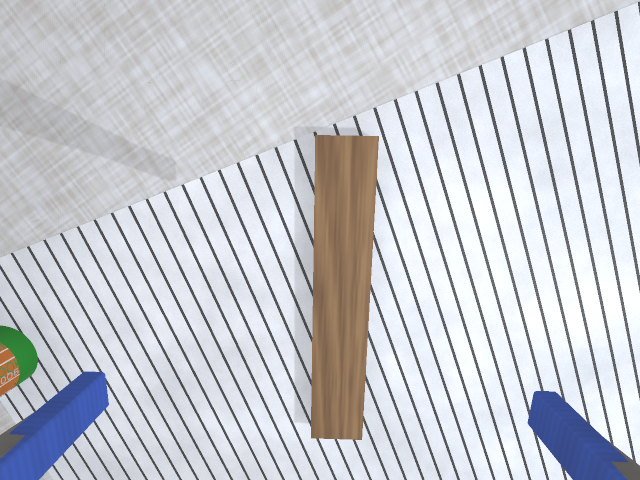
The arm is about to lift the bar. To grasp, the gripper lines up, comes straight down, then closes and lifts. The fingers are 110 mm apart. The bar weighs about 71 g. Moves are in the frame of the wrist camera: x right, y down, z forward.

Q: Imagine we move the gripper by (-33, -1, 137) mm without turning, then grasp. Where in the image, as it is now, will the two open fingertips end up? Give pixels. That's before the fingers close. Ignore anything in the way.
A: (193, 294) and (350, 301)

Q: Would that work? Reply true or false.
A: false

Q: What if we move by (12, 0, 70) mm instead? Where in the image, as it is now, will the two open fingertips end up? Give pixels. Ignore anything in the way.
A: (231, 319) and (457, 329)

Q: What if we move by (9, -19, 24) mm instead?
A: (182, 298) and (507, 312)
